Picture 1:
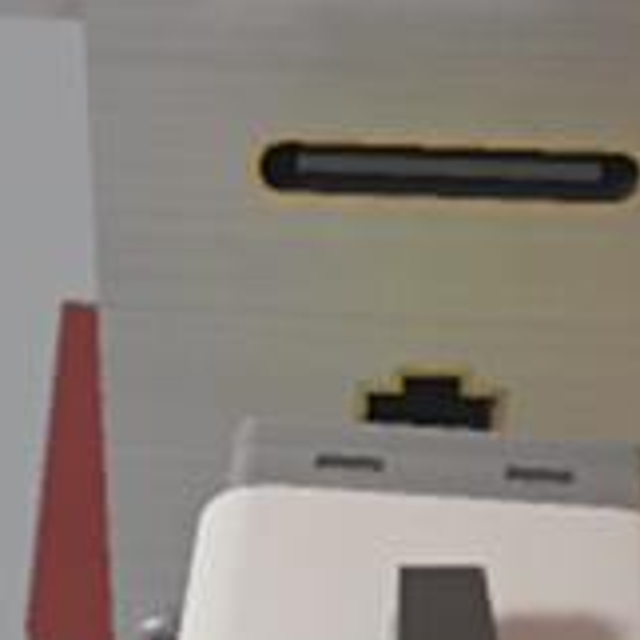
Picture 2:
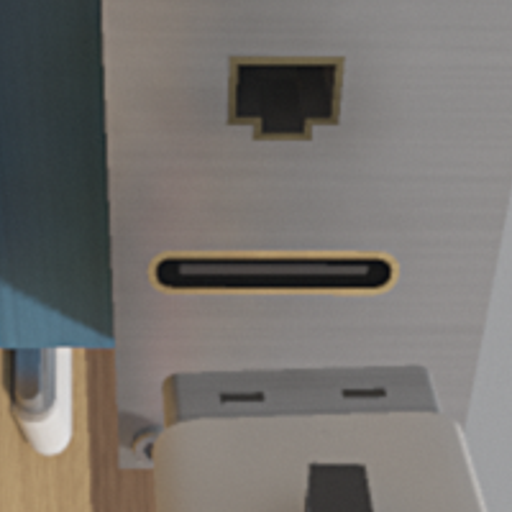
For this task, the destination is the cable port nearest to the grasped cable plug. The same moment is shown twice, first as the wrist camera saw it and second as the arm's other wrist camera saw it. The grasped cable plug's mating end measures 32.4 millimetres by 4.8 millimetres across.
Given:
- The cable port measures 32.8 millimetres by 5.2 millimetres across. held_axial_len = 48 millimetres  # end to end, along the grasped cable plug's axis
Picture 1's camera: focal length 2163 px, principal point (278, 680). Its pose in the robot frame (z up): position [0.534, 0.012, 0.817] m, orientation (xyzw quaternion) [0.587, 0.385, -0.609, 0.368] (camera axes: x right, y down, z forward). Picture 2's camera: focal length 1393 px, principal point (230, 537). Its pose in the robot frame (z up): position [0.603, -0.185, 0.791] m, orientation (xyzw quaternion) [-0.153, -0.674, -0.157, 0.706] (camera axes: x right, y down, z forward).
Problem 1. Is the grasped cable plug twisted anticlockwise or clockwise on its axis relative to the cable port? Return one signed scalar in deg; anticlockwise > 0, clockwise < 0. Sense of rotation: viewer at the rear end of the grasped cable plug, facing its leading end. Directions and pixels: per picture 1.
0

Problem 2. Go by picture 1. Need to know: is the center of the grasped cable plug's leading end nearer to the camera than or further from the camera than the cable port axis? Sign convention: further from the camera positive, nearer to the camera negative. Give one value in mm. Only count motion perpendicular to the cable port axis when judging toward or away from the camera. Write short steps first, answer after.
Picture 1: leading end at (444, 452), cable port at (449, 172)
Picture 2: leading end at (296, 383), cable port at (274, 273)
Let g be the gap along the axis, d the offset away from picture 1's camera, and s the offset to the right in picture 1
s ≈ -1.2 mm
In picture 1 it looks 20.9 mm out along the axis: 0.52 g + 0.85 d + 0.01 s = 20.9
In picture 2 it looks 13.1 mm out along the axis: 0.57 g - 0.82 d - 0.03 s = 13.1
Solving: g = 31.0 mm, d = 5.6 mm
Answer: 5.6

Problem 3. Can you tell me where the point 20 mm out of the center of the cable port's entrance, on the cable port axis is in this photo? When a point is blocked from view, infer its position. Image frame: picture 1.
(454, 308)

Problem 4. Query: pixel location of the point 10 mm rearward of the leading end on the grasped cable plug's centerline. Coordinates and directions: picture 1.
(439, 535)

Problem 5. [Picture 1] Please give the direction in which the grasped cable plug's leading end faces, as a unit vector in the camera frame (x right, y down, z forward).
[0.09, -0.69, 0.72]

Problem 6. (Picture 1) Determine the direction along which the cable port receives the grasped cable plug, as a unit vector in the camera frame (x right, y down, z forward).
[0.04, -0.70, 0.71]

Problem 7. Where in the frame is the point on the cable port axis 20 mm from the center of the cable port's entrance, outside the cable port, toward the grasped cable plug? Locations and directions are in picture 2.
(283, 363)

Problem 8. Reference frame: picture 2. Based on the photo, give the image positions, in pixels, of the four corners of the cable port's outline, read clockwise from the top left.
(156, 256), (392, 257), (388, 289), (156, 288)

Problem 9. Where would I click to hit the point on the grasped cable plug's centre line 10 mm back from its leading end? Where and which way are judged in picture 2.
(307, 439)

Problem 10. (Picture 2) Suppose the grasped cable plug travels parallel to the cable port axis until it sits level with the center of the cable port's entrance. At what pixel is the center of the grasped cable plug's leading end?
(281, 237)

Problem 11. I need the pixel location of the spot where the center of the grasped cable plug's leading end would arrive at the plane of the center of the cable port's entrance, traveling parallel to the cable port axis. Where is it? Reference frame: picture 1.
(437, 229)

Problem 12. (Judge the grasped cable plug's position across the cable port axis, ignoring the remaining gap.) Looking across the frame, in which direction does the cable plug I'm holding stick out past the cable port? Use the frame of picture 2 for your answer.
To the right.

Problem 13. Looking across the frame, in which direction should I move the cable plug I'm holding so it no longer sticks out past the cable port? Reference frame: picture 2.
To the left.
